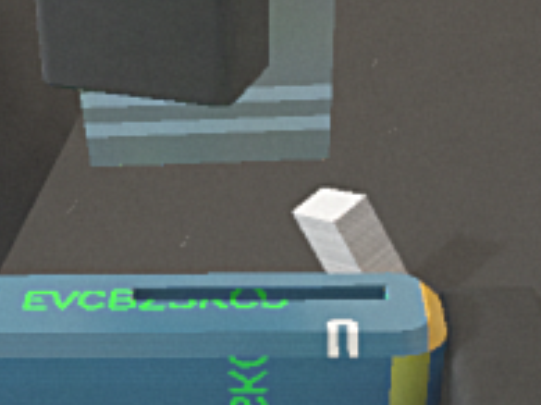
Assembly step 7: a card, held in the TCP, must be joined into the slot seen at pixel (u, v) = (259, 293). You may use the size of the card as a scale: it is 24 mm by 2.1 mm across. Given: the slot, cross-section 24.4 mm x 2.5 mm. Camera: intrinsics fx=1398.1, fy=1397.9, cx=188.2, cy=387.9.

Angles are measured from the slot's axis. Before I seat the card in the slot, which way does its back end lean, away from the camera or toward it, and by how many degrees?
Toward the camera, by 19 degrees.

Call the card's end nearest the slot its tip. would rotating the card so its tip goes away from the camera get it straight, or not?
no

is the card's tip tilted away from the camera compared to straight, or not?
yes

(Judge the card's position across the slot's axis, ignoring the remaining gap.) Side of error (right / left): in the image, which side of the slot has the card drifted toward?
Left

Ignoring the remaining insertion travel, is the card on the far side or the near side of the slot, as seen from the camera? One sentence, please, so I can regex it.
It is on the far side.
